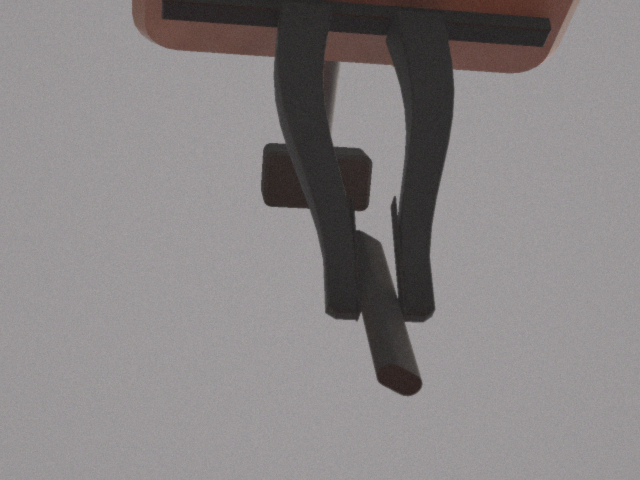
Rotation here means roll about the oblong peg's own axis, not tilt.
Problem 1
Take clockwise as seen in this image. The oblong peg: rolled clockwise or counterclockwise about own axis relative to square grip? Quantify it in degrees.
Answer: 29 deg clockwise

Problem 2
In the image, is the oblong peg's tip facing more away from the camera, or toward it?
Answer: toward
